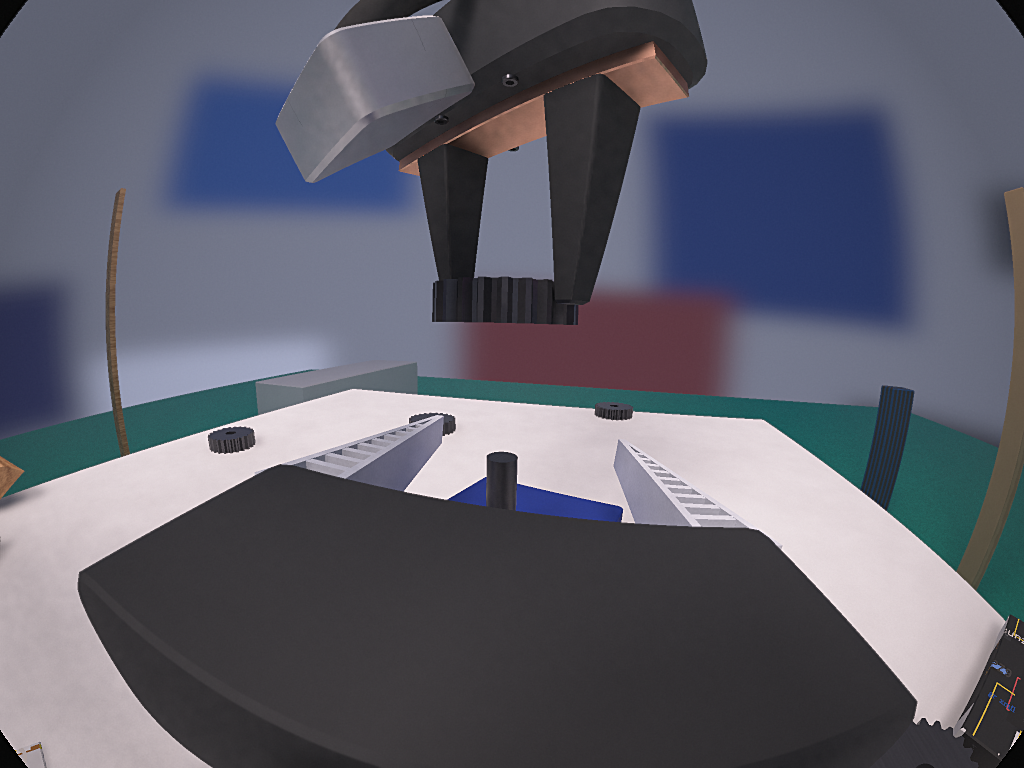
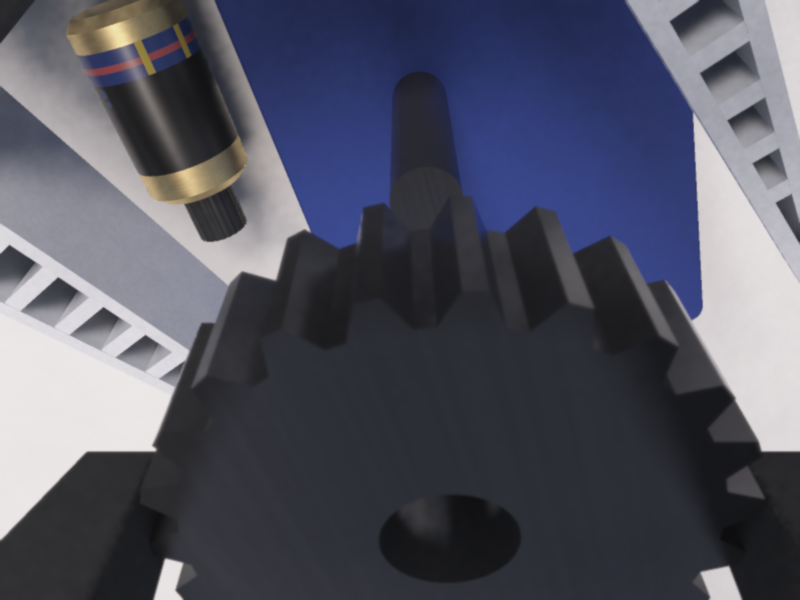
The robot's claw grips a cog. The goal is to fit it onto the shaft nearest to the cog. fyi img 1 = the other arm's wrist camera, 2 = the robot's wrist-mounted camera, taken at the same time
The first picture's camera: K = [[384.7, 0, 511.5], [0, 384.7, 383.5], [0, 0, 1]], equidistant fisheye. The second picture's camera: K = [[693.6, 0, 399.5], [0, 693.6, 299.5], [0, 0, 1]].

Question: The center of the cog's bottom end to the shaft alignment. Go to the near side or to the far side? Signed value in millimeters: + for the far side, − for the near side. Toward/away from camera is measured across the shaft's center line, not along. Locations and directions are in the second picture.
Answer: 0.0

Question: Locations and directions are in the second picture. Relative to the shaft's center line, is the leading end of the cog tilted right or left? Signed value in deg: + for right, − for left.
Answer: 0
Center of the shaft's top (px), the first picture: [502, 456]
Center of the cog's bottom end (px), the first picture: [505, 322]
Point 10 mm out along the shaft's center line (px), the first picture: [502, 428]
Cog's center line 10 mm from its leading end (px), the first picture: [505, 291]
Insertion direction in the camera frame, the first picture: [-0.03, 0.99, 0.16]
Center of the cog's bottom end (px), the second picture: [441, 426]
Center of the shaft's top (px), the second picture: [426, 201]
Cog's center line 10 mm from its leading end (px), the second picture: [448, 517]
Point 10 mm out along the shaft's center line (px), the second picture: [428, 235]
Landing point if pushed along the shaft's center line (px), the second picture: [426, 201]
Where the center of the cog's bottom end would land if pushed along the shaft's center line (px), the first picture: [502, 456]
